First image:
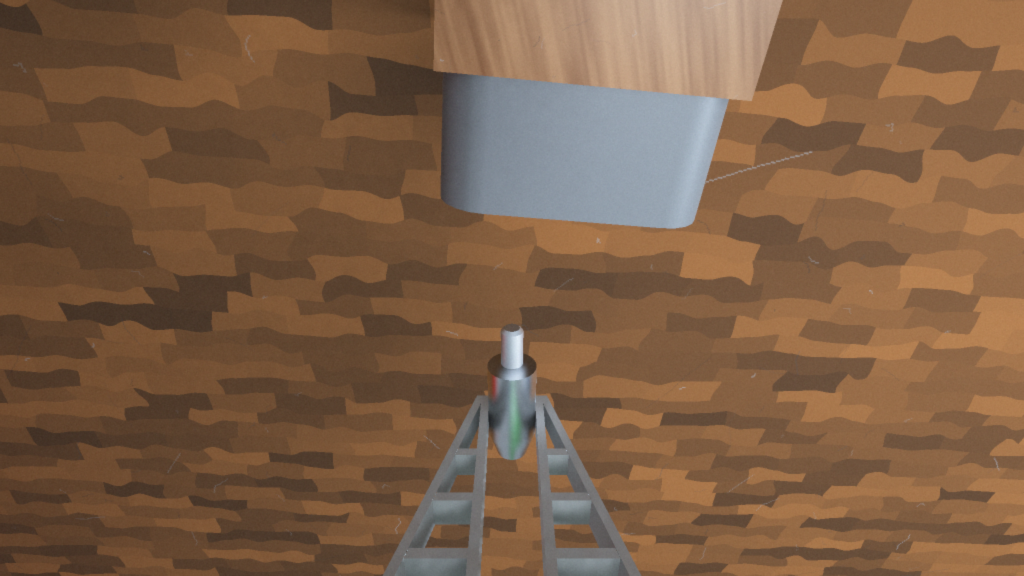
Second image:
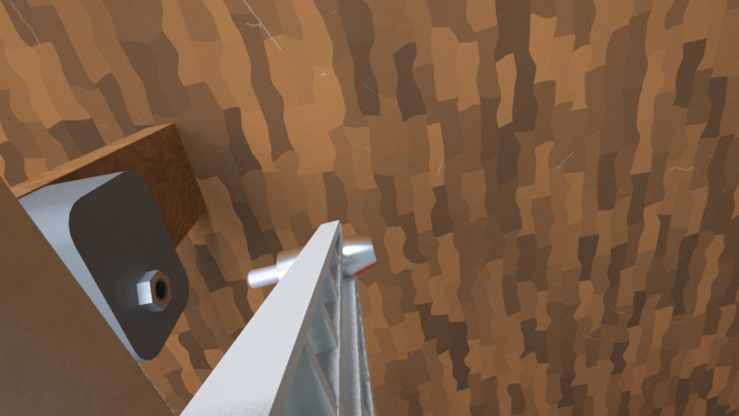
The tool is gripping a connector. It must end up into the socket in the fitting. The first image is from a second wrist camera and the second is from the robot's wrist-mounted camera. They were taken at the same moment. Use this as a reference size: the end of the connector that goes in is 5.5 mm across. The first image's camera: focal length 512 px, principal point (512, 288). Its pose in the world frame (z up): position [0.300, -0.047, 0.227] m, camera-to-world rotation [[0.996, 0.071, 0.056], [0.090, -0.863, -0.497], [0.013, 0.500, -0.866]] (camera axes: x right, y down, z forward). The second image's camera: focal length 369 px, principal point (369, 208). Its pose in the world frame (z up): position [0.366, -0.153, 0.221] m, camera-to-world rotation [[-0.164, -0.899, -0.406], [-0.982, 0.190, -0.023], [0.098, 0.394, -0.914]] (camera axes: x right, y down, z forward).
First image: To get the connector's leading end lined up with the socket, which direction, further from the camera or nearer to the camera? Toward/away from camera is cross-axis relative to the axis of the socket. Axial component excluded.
Further
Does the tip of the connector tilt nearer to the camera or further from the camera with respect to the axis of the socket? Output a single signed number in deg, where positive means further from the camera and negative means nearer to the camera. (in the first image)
3.2
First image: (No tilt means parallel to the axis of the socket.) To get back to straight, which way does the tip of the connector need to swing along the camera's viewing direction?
Toward the camera
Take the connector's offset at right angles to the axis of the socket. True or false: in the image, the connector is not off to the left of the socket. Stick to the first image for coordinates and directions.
True
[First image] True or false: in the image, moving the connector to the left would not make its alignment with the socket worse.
True
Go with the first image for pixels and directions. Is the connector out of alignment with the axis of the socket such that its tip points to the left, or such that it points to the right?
Left
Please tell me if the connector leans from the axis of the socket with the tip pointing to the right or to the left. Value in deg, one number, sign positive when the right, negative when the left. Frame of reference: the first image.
-5.3
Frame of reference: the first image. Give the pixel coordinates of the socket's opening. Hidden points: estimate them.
(521, 205)
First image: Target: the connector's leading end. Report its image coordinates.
(512, 327)
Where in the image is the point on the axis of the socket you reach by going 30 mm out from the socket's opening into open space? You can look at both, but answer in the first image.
(509, 317)
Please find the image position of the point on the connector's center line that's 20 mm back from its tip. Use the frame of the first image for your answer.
(512, 394)
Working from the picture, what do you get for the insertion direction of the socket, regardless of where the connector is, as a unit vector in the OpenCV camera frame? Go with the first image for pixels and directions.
[0.09, -0.86, -0.50]
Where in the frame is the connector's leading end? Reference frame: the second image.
(250, 280)
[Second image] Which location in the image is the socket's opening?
(161, 289)
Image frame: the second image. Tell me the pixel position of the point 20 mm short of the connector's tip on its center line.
(313, 264)
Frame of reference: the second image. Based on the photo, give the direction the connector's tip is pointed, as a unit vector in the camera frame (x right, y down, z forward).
[-0.97, 0.24, 0.07]
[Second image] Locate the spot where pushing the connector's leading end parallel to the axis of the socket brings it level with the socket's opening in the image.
(153, 299)
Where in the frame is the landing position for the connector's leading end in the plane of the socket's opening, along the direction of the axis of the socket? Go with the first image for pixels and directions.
(524, 214)
